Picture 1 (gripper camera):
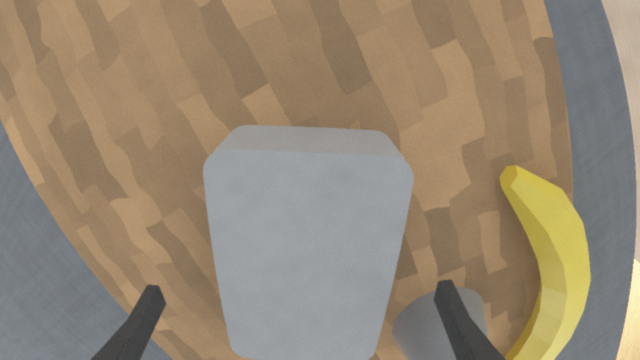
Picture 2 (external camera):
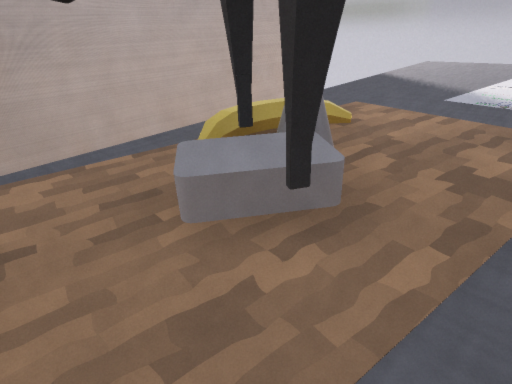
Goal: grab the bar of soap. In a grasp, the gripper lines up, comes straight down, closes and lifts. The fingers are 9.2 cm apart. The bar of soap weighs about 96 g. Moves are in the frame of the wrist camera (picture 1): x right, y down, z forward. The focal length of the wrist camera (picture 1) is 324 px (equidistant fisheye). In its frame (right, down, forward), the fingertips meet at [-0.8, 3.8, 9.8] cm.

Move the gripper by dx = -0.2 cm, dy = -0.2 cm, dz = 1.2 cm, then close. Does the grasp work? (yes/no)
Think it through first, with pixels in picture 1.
Open fingertips: [171, 278] and [418, 274]
Their height above the table: 1.4 cm
Way in: clear.
The fingers overlap it by 1.1 cm from their tips.
Width at the pads: 5.6 cm
Once gripped, the pads press on it about 5° from head-on.
Weight: about 96 g
Center of mass: [305, 260], 0.8 cm horizontally from the middle of where it's gripped
The pads can hold that.
Answer: yes

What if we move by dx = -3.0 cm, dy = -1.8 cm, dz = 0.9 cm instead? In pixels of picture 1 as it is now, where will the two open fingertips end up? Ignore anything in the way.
[105, 234] and [343, 235]
